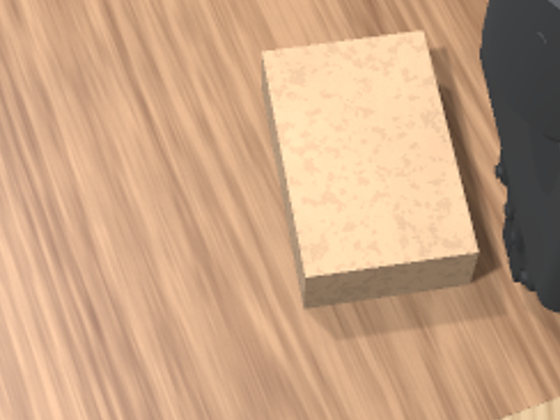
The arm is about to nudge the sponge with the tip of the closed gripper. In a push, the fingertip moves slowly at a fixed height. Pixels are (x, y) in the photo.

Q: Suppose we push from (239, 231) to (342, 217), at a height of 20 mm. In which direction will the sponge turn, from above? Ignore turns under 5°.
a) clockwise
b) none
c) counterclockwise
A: c
